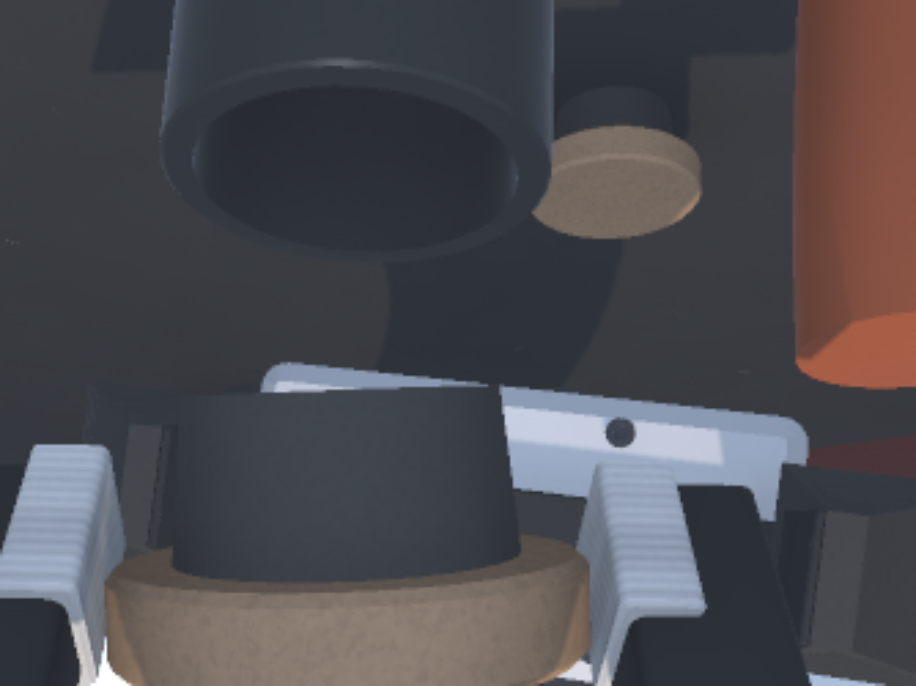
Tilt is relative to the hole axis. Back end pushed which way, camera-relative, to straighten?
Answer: Toward the camera.
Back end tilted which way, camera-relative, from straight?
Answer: Away from the camera.
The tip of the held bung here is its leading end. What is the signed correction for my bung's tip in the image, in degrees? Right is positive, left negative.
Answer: 6°
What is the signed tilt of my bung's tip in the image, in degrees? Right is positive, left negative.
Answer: -6°
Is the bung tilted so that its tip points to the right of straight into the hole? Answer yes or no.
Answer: no
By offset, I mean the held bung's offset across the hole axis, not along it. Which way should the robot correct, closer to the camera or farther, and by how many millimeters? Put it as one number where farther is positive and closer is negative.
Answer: +2 mm
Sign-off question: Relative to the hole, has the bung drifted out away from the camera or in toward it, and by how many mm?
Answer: In toward the camera, 2 mm
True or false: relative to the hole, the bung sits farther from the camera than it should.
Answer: False
